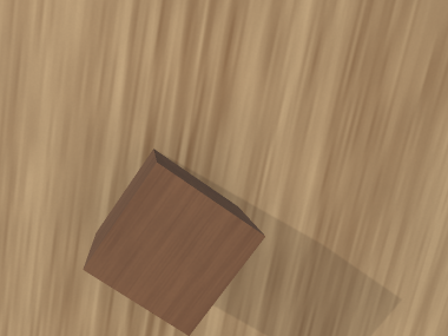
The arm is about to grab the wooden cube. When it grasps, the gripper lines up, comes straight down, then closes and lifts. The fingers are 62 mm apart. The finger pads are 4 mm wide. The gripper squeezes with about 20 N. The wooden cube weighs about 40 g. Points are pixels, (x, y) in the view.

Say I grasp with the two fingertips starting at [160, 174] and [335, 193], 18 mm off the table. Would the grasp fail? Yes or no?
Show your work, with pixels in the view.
Way in: a finger hits the wooden cube at [160, 180].
Answer: Yes
